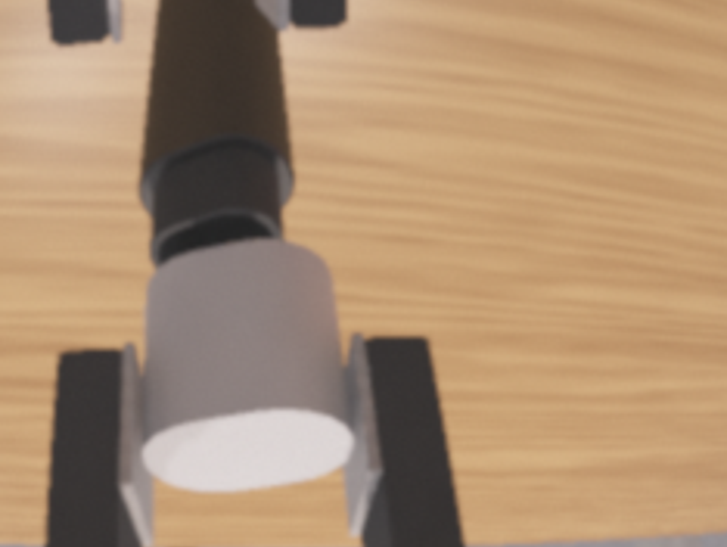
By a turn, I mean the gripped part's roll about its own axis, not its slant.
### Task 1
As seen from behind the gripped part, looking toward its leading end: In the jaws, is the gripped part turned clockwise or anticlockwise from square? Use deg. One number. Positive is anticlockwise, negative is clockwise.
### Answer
14.1

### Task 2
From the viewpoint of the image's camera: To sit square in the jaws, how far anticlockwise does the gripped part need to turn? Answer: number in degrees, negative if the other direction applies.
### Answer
-14.1

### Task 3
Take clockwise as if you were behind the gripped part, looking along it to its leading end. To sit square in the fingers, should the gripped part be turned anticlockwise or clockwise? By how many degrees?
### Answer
14.1 degrees clockwise

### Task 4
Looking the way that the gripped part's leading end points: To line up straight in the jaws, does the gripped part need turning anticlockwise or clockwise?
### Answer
clockwise
